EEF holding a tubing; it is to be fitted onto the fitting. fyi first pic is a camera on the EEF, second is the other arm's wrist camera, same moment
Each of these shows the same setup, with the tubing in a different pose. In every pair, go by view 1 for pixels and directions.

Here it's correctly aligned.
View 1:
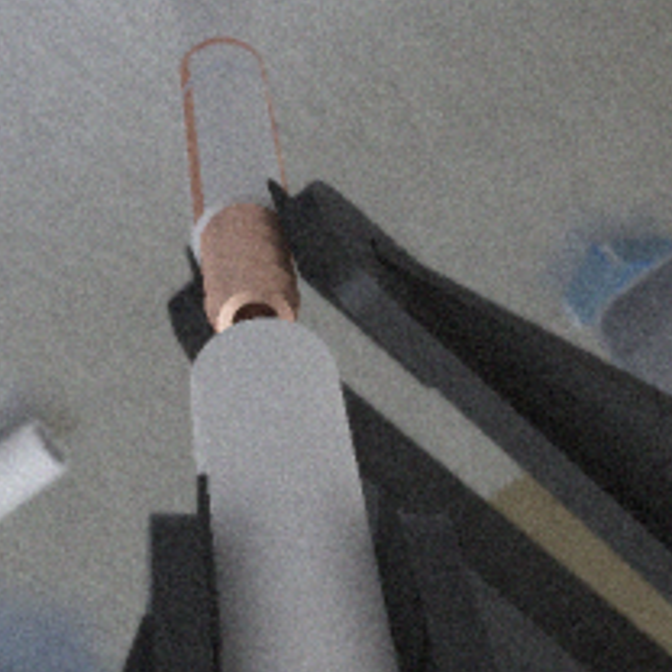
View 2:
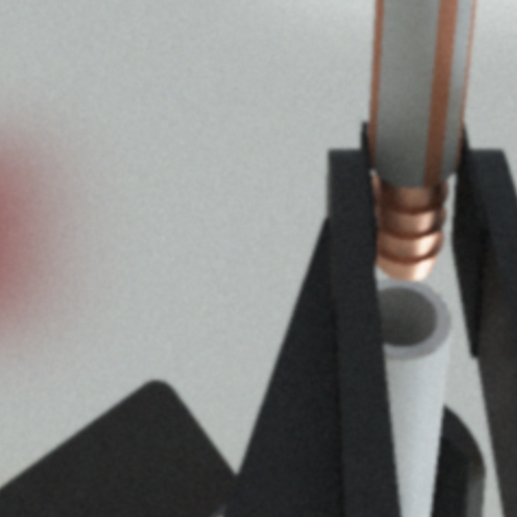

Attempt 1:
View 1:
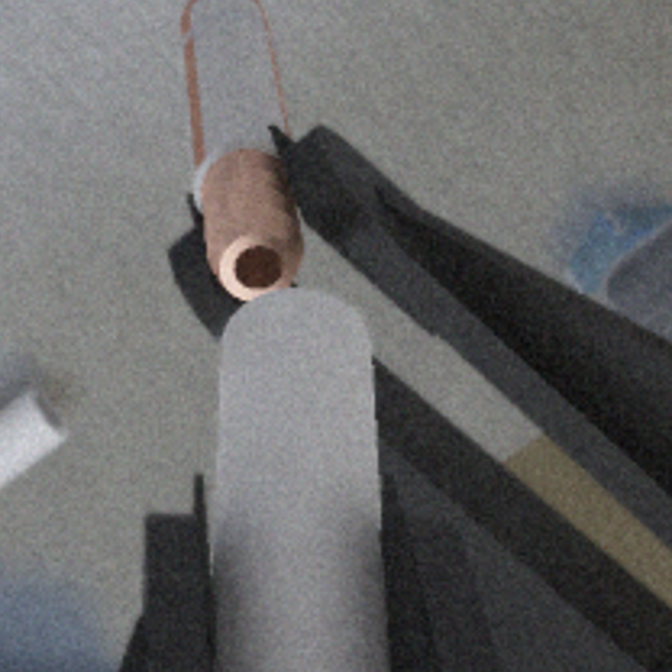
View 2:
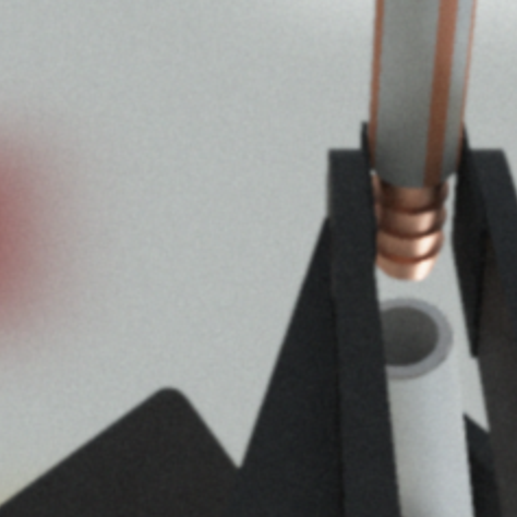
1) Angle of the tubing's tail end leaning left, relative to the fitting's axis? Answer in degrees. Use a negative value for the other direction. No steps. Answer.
5
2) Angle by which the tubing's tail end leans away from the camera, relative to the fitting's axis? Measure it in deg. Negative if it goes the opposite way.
7
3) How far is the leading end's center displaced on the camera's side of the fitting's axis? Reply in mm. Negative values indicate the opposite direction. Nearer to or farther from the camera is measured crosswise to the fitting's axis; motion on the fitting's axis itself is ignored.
-3
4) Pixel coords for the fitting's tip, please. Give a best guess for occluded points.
(258, 268)

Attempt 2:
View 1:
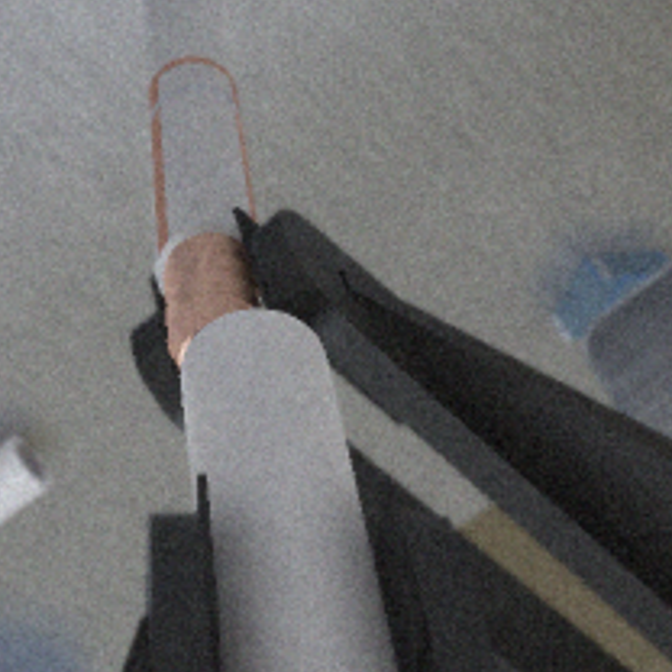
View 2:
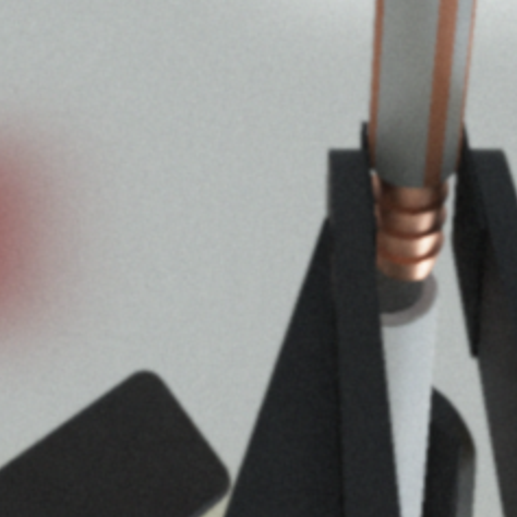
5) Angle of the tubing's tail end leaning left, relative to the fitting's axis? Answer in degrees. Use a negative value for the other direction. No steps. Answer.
-1
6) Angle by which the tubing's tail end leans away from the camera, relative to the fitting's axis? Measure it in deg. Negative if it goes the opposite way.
2
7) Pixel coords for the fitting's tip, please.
(218, 358)

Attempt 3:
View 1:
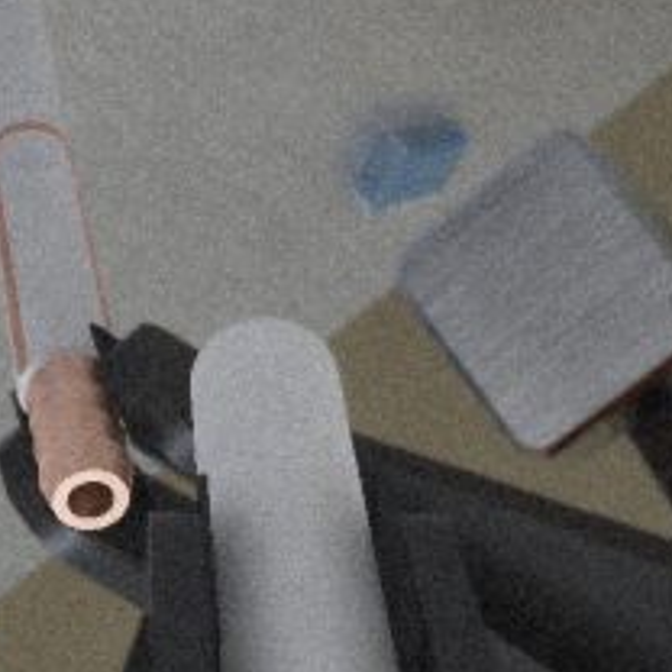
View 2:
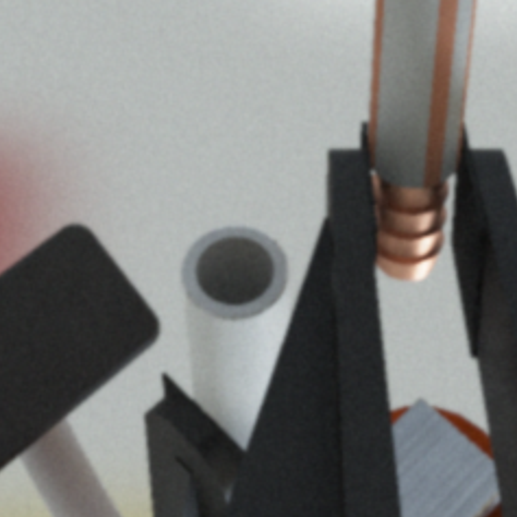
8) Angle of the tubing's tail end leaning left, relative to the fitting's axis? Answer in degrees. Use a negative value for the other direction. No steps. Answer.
5
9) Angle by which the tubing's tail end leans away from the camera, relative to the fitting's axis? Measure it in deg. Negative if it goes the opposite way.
-8
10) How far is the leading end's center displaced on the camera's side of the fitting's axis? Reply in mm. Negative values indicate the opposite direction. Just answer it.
9
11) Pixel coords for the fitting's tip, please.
(90, 500)

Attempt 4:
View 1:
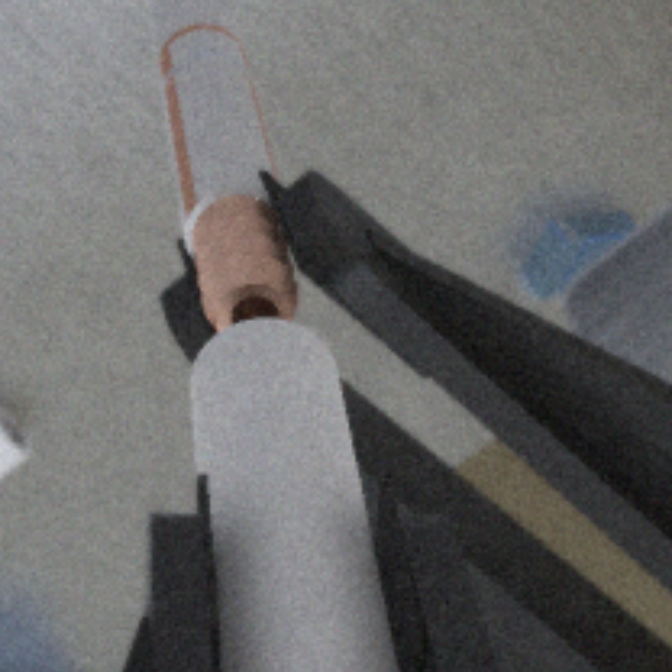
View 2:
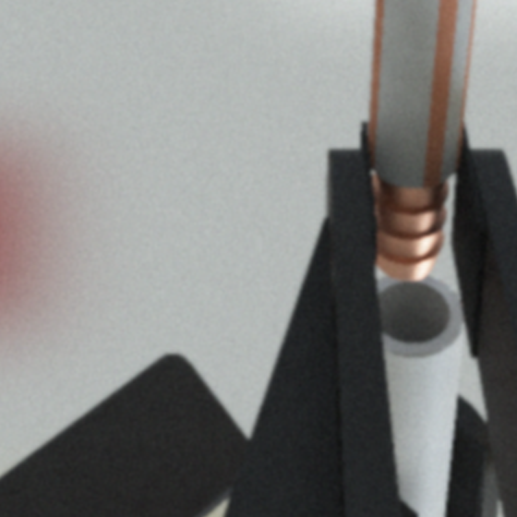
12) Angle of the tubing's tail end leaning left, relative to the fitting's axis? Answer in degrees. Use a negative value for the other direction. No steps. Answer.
2
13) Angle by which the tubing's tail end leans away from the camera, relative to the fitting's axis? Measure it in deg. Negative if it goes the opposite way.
-1
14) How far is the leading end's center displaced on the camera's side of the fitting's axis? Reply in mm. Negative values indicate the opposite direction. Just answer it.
-2
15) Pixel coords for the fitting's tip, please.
(254, 317)
